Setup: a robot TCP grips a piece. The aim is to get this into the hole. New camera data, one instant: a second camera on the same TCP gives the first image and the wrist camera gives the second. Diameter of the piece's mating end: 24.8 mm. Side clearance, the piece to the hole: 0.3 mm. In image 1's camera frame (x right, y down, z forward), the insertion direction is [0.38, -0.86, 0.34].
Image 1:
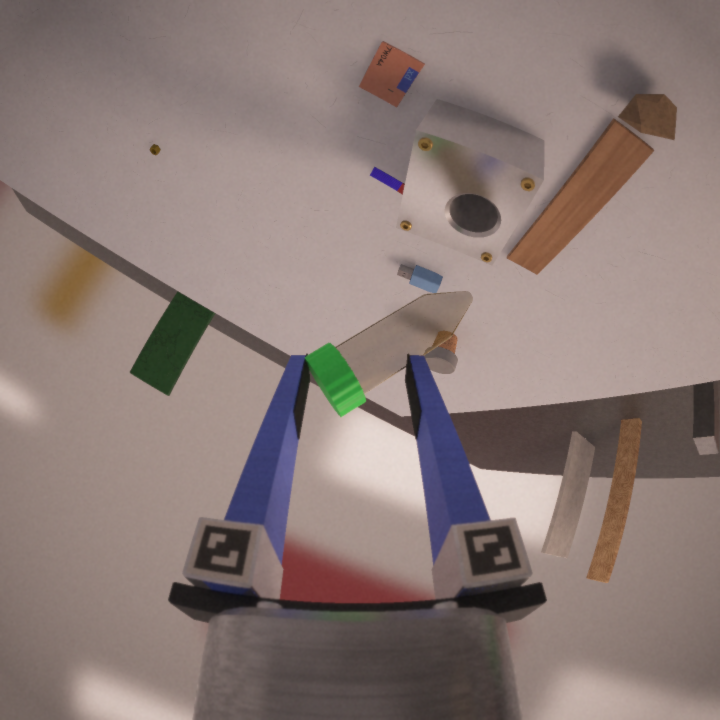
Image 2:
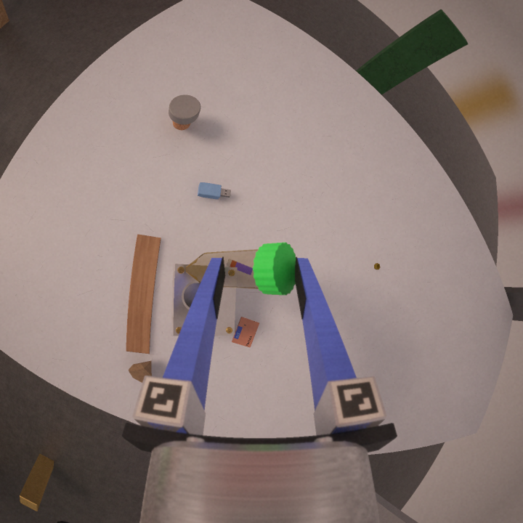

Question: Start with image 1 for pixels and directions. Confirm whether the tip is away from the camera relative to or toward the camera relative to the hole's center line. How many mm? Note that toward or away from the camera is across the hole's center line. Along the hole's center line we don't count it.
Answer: away, 26.0 mm

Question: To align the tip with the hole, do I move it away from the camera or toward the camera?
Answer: toward

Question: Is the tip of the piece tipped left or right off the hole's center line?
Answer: right

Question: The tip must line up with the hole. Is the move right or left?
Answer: left
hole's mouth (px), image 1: (472, 216)
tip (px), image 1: (468, 296)
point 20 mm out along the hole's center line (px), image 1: (465, 242)
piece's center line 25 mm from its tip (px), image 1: (431, 319)
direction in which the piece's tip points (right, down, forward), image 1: [0.83, -0.52, 0.20]
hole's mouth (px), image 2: (197, 296)
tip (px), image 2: (188, 269)
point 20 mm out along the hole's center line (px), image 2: (200, 299)
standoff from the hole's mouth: 30.8 mm
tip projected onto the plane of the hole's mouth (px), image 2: (185, 269)
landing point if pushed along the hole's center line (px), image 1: (480, 254)
